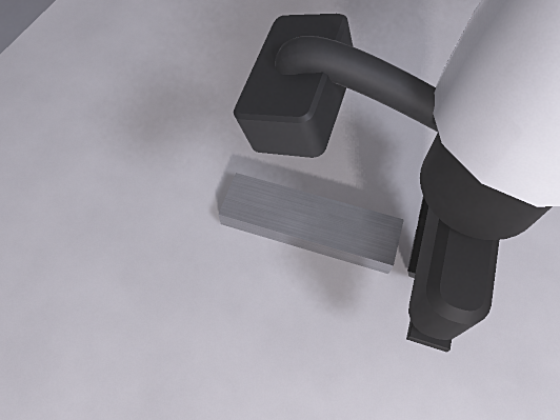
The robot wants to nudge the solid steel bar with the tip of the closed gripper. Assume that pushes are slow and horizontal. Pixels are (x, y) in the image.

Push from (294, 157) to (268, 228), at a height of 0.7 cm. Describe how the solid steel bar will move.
It slides, and turns counterclockwise by about 35° (seen from above).
